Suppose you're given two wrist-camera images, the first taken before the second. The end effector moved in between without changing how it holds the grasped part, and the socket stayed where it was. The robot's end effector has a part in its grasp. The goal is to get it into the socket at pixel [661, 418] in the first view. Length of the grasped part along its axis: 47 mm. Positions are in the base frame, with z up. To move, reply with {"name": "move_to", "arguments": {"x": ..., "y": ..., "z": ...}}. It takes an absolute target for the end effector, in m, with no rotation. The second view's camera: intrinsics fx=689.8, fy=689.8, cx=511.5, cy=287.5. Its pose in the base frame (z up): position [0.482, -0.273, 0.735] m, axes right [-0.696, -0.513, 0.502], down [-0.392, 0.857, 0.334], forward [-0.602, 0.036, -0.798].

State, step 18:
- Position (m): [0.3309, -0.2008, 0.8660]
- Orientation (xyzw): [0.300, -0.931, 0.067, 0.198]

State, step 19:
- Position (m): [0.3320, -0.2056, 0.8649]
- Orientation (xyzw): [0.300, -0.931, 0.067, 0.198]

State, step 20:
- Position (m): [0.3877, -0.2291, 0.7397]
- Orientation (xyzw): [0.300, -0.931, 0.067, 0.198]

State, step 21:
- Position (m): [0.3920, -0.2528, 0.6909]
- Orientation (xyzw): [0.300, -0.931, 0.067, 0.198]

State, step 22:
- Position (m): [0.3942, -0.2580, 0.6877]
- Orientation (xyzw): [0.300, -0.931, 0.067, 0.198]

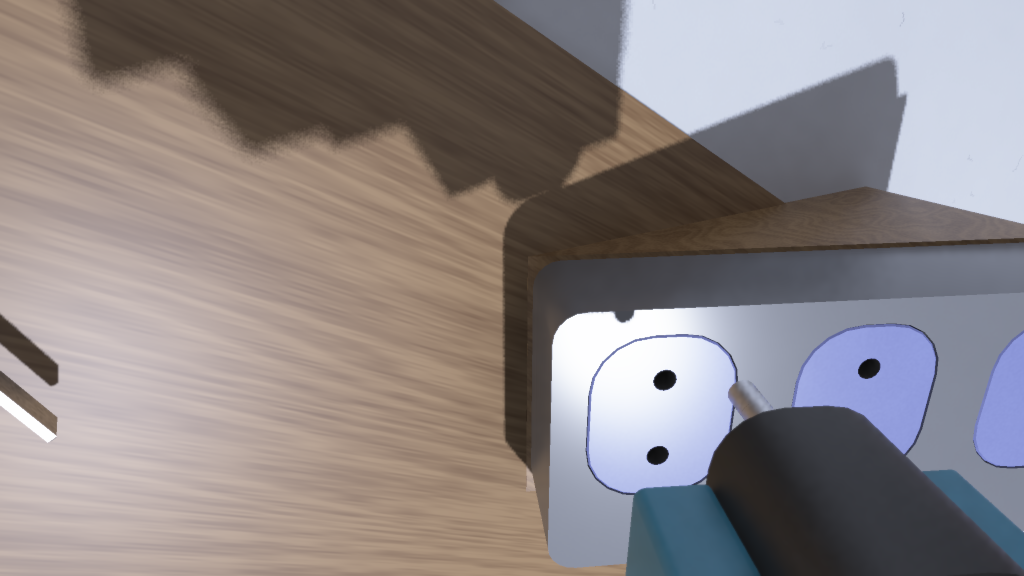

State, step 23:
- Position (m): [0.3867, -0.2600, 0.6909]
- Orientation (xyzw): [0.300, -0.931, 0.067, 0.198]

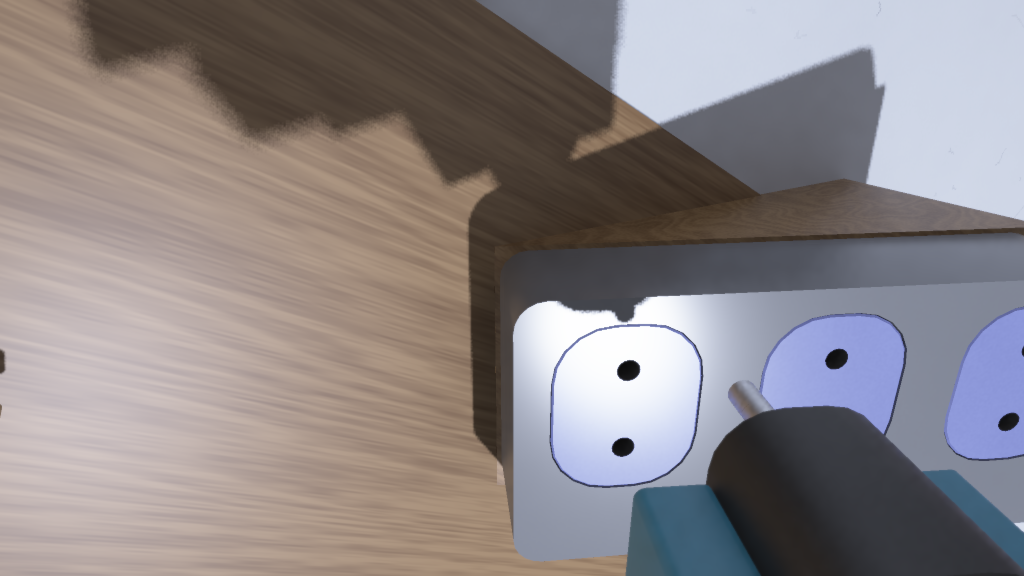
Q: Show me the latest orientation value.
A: [0.300, -0.931, 0.067, 0.198]

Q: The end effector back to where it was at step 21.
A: {"name": "move_to", "arguments": {"x": 0.3920, "y": -0.2528, "z": 0.6909}}
